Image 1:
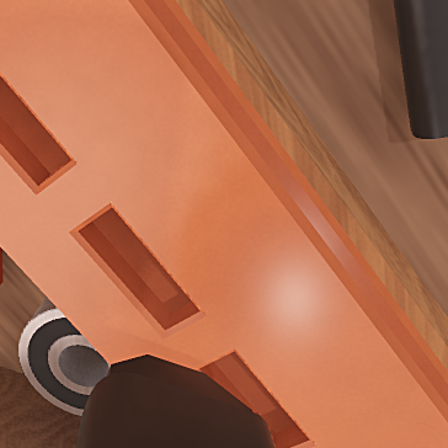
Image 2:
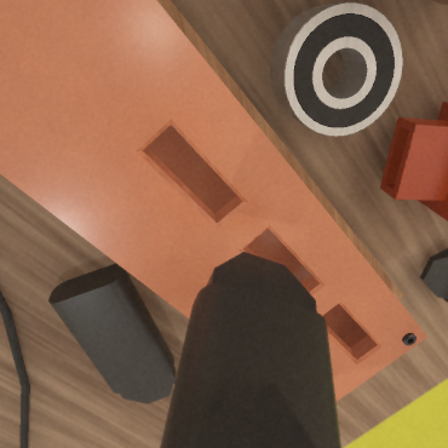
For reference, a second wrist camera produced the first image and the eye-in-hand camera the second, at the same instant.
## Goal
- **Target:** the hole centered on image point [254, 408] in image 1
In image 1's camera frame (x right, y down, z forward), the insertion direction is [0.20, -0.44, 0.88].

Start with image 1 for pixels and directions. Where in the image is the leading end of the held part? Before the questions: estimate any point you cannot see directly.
(173,370)

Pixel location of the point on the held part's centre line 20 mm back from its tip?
(177,443)

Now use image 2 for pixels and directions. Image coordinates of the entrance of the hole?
(195,178)

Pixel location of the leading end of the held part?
(262,262)

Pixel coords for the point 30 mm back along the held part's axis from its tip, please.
(256,373)

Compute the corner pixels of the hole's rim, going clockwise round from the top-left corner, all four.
(142,151), (171,125), (243,202), (217,224)

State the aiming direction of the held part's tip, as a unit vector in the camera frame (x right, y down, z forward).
[0.05, -0.61, 0.79]

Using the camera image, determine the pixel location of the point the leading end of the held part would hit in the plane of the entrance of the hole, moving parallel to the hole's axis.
(252,238)

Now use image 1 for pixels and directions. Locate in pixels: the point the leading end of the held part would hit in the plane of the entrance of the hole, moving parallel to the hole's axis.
(187,327)

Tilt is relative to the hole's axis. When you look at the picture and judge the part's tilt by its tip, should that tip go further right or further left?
The tip should go further right.

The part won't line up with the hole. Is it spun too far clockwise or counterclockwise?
It's spun 30° too far counterclockwise.

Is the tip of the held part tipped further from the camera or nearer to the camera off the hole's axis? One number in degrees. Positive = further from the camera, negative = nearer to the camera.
13

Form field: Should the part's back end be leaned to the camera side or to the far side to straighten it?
The back end should be leaned 13° to the far side.

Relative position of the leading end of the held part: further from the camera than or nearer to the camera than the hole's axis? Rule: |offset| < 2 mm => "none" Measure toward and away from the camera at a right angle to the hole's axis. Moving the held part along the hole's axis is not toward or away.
nearer

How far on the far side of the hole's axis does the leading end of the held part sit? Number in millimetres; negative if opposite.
-16.1

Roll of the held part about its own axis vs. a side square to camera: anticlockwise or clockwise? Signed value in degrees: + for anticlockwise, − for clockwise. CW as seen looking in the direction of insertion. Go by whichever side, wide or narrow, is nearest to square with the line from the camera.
-25

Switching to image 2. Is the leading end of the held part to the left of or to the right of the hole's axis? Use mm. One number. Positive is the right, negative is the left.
9.1

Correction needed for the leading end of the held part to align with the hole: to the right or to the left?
left
